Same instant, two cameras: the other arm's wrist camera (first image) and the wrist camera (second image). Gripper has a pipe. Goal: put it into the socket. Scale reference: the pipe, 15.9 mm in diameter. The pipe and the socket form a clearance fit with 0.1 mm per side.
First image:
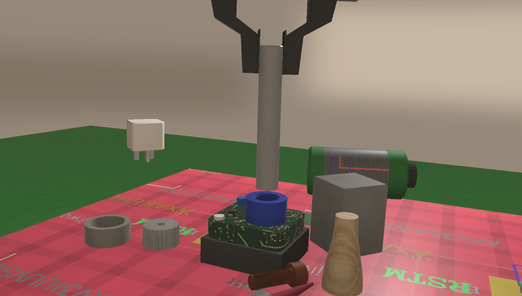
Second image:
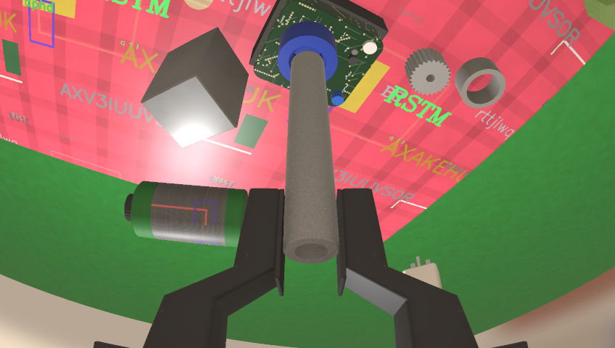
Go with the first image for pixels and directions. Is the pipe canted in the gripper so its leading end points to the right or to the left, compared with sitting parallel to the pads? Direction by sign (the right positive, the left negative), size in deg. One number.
+1
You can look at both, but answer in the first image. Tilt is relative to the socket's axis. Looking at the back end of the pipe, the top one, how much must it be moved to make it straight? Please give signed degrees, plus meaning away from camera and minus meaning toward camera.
+2°
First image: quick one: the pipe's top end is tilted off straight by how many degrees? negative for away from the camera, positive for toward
+2°
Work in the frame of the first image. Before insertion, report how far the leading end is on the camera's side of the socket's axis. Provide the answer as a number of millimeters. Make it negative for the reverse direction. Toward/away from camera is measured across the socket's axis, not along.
+2.9
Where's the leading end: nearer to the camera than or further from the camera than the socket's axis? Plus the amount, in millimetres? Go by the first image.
Nearer, 2.9 mm
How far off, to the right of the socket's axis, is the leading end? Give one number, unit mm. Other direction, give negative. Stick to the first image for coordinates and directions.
+0.2
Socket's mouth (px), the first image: [266, 196]
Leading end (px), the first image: [267, 187]
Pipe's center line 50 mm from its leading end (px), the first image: [269, 117]
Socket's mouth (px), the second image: [307, 62]
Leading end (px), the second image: [307, 65]
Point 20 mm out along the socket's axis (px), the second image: [307, 84]
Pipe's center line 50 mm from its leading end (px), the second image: [309, 134]
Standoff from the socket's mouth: 7.8 mm
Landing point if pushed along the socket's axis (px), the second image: [307, 57]
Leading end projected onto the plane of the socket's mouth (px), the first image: [266, 198]
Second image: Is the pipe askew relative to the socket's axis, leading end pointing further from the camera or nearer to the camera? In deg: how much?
Further, 2°
